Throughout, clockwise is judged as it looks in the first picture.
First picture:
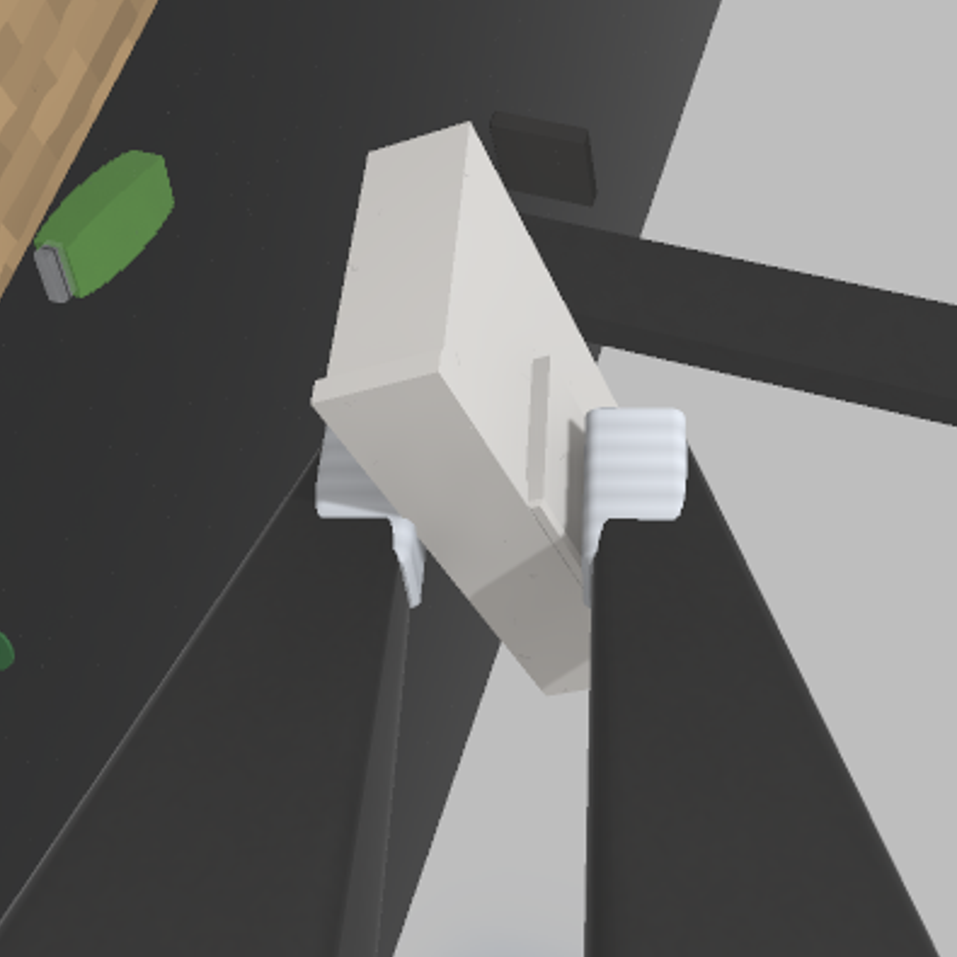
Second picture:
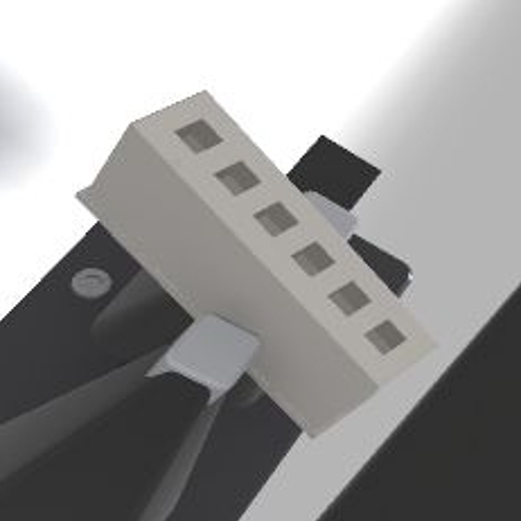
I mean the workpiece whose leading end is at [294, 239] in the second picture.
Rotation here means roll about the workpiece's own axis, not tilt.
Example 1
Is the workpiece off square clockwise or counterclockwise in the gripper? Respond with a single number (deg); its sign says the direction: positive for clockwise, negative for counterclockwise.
-19.6
